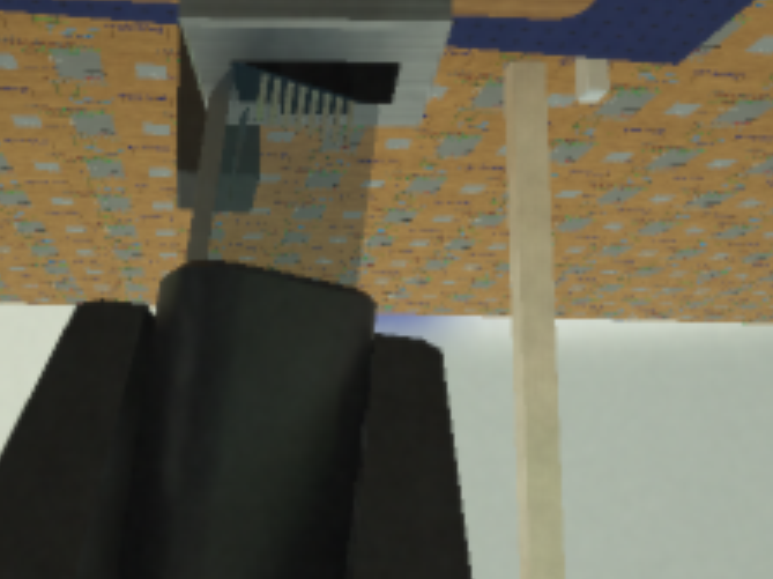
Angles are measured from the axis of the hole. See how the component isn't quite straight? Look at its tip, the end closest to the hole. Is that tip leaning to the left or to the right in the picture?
Right
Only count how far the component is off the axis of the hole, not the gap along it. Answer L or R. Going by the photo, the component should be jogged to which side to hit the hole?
R
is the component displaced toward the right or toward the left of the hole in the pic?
toward the left
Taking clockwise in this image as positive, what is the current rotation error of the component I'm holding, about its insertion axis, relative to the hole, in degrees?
+23°
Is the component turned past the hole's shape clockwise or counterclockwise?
clockwise
